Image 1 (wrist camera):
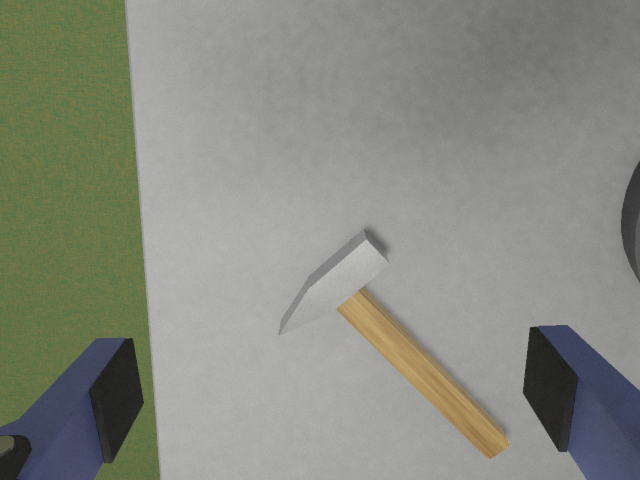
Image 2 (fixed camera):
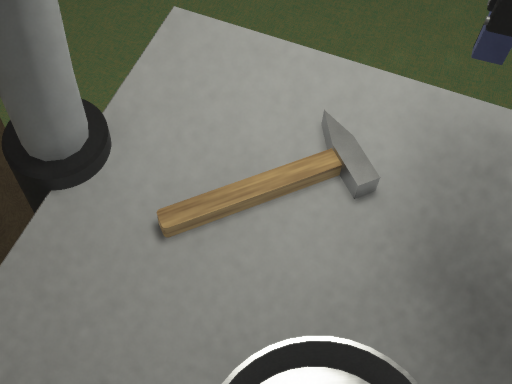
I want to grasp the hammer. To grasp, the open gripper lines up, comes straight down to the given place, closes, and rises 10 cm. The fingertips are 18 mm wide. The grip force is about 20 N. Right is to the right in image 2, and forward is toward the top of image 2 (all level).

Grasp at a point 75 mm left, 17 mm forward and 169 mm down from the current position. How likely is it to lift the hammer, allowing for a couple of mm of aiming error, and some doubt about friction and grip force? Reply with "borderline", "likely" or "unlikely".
unlikely
